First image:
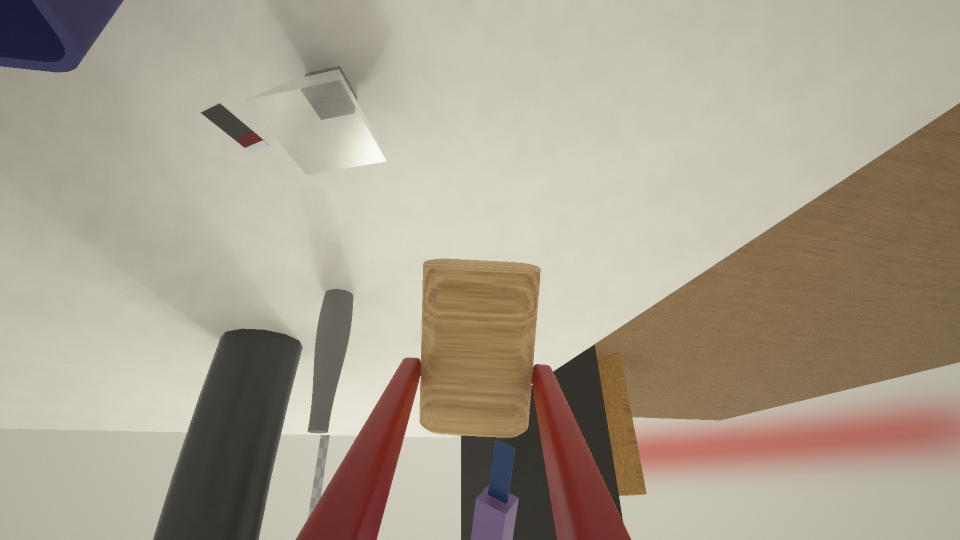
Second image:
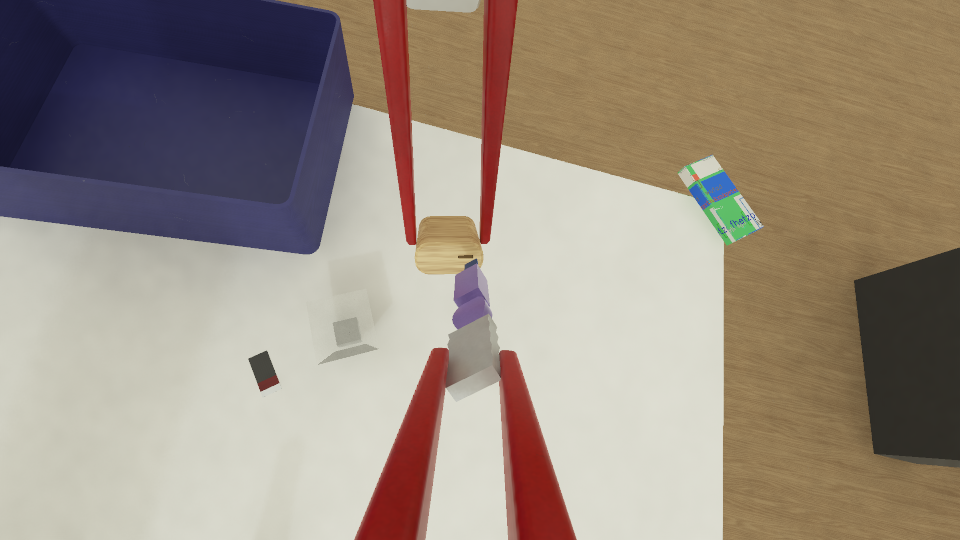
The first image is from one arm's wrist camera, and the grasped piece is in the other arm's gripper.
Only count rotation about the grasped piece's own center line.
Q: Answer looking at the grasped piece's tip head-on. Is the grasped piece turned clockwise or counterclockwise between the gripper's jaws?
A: Clockwise
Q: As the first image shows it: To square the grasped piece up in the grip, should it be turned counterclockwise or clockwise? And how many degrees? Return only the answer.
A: 32 degrees counterclockwise
